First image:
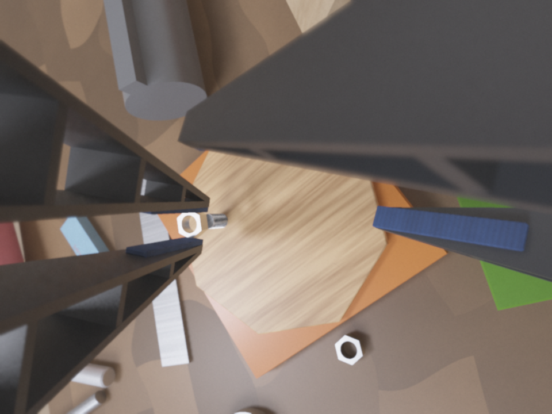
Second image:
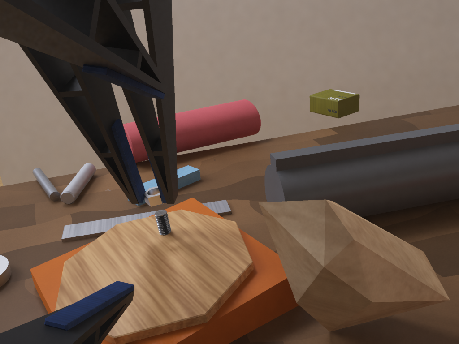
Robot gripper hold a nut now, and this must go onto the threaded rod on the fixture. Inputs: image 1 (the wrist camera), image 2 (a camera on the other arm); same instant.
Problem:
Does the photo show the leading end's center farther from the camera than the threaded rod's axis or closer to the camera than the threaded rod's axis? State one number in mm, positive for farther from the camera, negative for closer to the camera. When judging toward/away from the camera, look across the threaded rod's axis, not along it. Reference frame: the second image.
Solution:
1
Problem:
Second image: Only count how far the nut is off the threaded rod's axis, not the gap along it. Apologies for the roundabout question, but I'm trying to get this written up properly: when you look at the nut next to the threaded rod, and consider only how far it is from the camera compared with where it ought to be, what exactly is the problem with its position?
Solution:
It's too far from the camera
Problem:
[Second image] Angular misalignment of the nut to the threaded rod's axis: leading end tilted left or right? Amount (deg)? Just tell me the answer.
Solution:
3.8° right
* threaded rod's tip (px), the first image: (207, 221)
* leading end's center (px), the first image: (196, 222)
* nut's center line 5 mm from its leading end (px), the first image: (189, 224)
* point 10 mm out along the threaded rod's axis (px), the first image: (193, 221)
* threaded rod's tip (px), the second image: (160, 212)
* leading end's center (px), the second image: (157, 200)
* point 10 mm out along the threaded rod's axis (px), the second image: (156, 194)
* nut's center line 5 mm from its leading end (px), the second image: (154, 191)
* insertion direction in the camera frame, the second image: [0.15, 0.89, 0.43]
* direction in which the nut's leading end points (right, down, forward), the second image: [0.21, 0.88, 0.43]
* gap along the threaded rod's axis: 6 mm
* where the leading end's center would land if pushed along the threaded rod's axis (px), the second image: (160, 211)
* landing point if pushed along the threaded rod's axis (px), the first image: (204, 222)
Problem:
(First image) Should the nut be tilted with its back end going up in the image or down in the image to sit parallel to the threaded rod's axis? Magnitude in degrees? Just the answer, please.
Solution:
3.8° up
